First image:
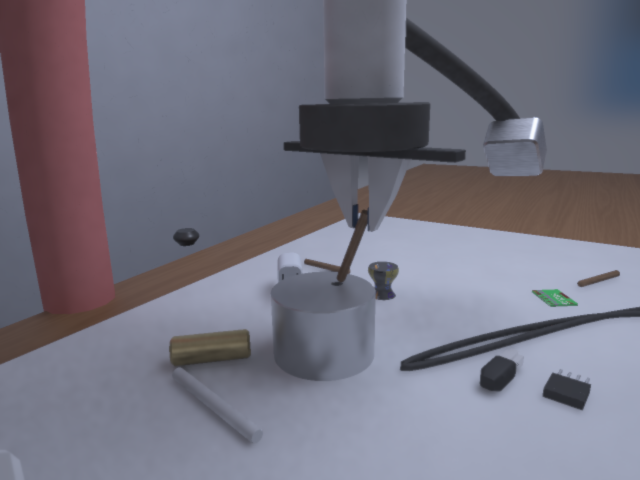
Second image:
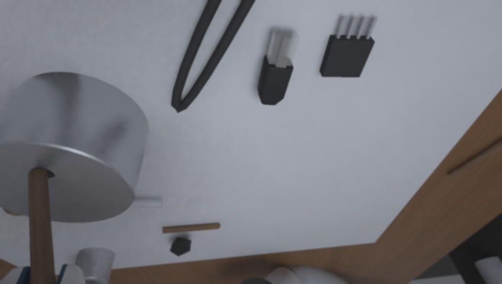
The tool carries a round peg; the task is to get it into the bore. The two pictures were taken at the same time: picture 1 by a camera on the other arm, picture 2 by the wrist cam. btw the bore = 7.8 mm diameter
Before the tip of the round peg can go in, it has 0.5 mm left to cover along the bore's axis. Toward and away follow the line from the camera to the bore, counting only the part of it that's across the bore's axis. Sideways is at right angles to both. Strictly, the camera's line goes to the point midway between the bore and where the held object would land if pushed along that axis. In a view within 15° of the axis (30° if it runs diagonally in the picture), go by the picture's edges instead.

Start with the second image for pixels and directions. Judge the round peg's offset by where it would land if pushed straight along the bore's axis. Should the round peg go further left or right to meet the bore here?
right
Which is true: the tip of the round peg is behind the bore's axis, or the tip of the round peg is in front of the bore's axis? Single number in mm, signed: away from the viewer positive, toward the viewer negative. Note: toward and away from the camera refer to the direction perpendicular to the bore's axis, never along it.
-3.1
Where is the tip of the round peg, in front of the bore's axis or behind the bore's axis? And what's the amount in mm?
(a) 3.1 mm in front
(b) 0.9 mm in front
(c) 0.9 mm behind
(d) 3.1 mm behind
a
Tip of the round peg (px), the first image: (339, 281)
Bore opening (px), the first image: (336, 283)
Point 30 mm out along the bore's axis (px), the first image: (336, 242)
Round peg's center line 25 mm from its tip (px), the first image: (350, 252)
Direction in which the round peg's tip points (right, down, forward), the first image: [-0.28, 0.81, 0.52]
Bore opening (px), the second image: (44, 173)
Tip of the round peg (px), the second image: (37, 169)
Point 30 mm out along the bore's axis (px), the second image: (10, 240)
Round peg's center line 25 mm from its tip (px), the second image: (40, 218)
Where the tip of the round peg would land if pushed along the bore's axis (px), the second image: (38, 168)
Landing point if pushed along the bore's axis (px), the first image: (339, 281)
